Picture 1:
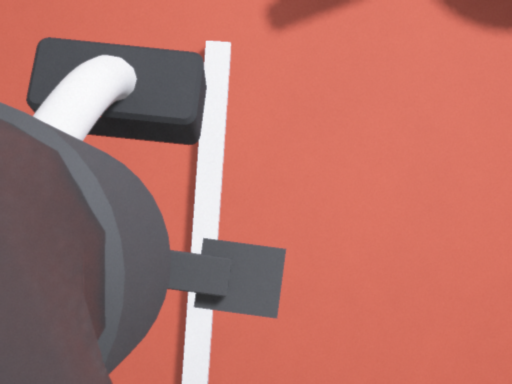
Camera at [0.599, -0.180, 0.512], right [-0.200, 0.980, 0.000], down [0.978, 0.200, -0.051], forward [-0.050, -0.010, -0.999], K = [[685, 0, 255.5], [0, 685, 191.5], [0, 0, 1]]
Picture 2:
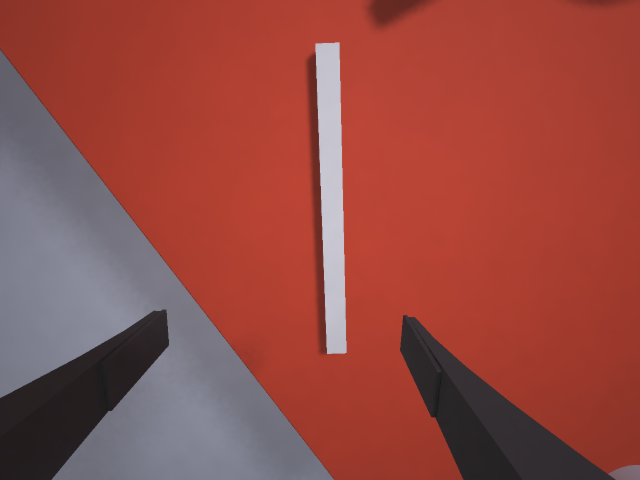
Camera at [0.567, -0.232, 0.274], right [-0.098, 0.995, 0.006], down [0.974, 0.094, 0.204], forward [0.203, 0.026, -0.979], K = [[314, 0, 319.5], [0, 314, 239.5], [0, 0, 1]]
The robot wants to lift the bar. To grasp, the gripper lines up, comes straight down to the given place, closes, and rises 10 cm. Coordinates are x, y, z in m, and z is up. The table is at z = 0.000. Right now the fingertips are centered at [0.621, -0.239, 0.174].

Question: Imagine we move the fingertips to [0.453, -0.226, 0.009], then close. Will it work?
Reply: No.

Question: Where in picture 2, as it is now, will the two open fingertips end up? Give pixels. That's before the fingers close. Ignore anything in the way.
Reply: [287, 19] and [394, 23]

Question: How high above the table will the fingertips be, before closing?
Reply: 0.009 m
